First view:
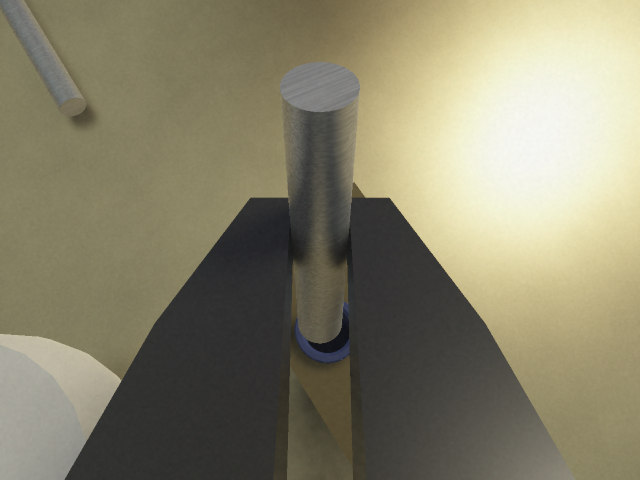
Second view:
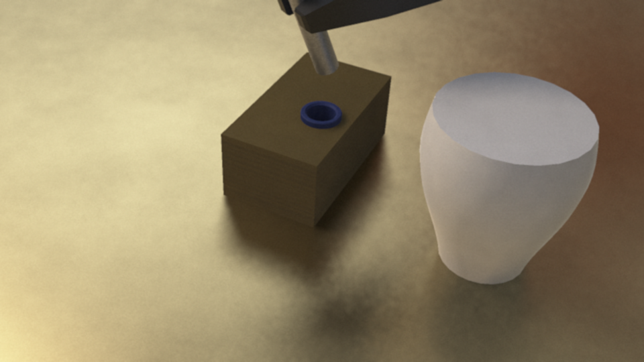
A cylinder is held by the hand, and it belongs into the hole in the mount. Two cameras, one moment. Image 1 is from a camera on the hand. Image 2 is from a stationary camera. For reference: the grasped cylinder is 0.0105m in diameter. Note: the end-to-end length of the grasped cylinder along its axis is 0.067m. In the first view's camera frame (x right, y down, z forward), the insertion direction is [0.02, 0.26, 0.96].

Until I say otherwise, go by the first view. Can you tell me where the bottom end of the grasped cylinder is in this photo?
(319,323)
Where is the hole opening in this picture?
(327,329)
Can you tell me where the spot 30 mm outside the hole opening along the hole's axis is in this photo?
(326,317)
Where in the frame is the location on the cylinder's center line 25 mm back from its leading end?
(319,265)
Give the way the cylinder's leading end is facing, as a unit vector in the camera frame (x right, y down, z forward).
[0.00, 0.59, 0.81]
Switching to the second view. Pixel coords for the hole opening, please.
(321,111)
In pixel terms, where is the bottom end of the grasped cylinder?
(327,67)
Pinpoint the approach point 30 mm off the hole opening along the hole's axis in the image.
(324,53)
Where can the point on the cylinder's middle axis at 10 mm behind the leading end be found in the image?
(320,49)
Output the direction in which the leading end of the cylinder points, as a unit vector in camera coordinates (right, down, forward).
[0.27, 0.63, 0.73]
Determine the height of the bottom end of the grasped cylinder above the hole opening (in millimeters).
24.1
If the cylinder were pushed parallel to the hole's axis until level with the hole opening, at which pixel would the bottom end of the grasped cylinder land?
(324,113)
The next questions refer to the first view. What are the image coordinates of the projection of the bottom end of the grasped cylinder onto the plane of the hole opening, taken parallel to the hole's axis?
(321,331)
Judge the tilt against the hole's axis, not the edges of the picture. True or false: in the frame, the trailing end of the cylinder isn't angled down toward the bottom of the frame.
True
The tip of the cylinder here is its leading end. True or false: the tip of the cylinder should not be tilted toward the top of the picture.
False
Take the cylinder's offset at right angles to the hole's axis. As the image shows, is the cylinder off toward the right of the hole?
No
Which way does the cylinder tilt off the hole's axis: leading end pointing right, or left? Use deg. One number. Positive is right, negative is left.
-1
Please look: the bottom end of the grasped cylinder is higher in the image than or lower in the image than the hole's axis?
lower
